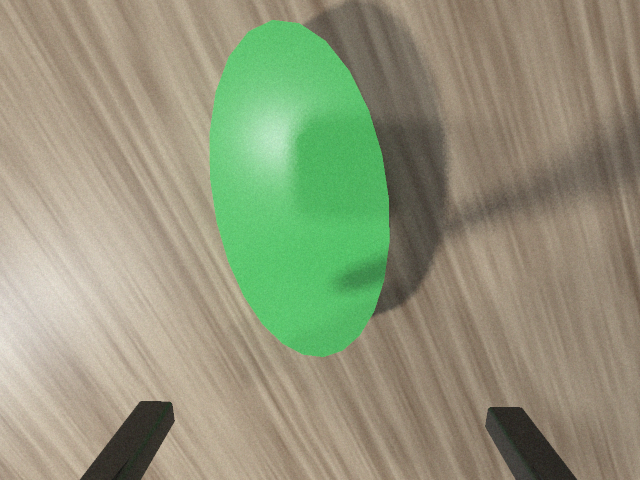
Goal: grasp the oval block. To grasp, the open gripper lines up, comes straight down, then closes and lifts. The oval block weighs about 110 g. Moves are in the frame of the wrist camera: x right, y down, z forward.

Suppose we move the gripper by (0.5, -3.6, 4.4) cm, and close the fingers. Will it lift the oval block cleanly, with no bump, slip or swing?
Yes.

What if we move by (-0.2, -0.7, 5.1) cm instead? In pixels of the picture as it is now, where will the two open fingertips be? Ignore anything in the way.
(219, 337) and (422, 340)

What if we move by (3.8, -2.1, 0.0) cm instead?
(300, 340) and (615, 344)

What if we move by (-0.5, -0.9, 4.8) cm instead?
(212, 332) and (417, 335)

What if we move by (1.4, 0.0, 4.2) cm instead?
(252, 359) and (468, 361)

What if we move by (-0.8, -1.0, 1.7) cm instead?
(175, 356) and (437, 360)
